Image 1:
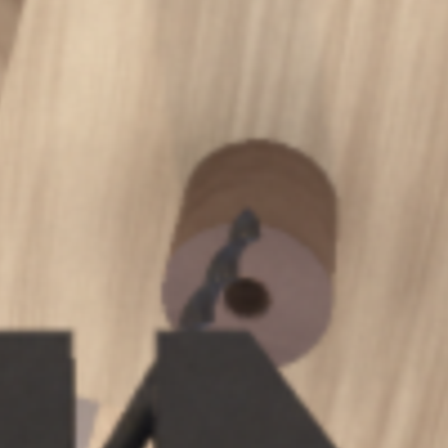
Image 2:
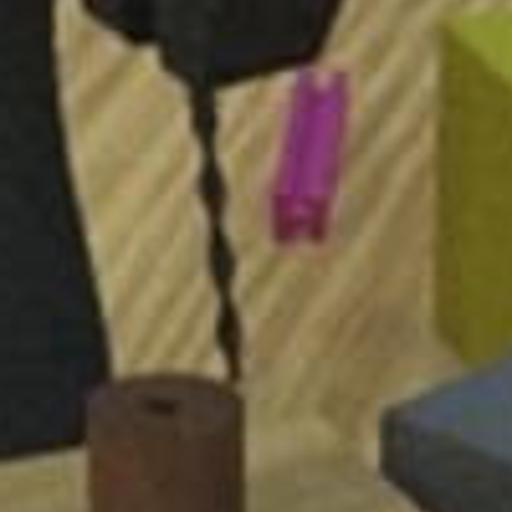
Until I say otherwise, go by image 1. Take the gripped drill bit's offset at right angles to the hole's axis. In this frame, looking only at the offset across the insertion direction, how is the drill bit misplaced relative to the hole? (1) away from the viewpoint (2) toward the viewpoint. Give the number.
2

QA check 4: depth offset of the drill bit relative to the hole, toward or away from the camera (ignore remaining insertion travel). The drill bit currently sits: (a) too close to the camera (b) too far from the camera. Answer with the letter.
a

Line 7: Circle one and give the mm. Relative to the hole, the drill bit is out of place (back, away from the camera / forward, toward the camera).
Forward, toward the camera, 10 mm

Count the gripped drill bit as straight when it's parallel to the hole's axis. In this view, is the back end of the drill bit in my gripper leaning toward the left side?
Yes
